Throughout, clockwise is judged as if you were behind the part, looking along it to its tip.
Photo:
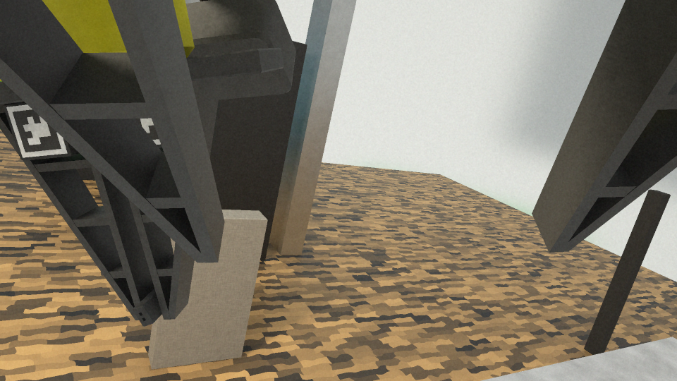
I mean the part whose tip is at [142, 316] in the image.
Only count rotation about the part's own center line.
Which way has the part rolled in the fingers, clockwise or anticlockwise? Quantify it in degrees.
18.2° clockwise
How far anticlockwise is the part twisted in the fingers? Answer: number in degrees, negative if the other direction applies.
-18.2
